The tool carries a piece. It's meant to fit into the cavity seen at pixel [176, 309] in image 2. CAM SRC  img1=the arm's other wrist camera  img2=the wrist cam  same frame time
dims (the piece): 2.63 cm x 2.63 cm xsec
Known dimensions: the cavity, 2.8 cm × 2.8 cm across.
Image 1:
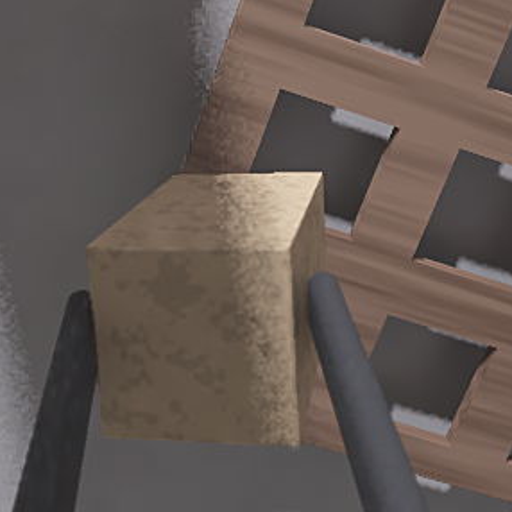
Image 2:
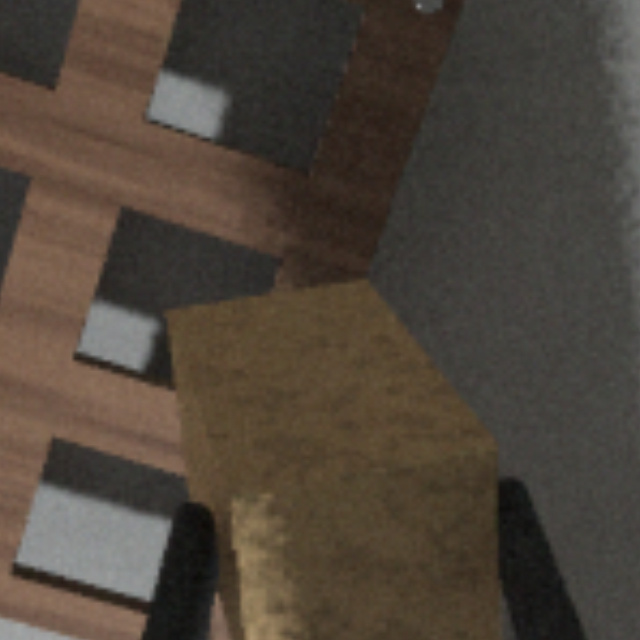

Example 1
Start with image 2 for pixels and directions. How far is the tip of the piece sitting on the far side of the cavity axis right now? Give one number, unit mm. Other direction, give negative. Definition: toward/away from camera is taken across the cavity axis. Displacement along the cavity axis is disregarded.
-6.4

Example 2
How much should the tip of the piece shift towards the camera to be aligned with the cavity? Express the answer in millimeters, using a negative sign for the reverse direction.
-6.4

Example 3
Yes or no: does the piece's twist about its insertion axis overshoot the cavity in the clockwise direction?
No

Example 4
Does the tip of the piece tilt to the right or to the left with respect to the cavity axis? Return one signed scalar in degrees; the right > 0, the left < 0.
-15.1

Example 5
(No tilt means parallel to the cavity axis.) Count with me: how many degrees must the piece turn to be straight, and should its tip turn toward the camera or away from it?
2.0 degrees, away from the camera.

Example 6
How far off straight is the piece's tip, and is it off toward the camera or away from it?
2.0°, toward the camera
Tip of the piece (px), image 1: [251, 246]
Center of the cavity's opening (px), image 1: [317, 167]
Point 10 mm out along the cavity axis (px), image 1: [324, 181]
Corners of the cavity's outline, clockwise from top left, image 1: [280, 88], [400, 128], [353, 241], [236, 205]
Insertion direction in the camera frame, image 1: [-0.03, -0.27, 0.96]
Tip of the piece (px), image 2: [275, 384]
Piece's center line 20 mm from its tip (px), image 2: [310, 456]
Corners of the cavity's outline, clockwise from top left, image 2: [117, 204], [282, 258], [231, 409], [71, 360]
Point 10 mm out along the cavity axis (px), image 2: [168, 327]
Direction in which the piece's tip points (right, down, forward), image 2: [-0.26, -0.36, 0.89]
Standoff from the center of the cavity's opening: 41.3 mm
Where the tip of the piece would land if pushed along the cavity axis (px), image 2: [284, 299]
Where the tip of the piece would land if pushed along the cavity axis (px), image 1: [236, 174]
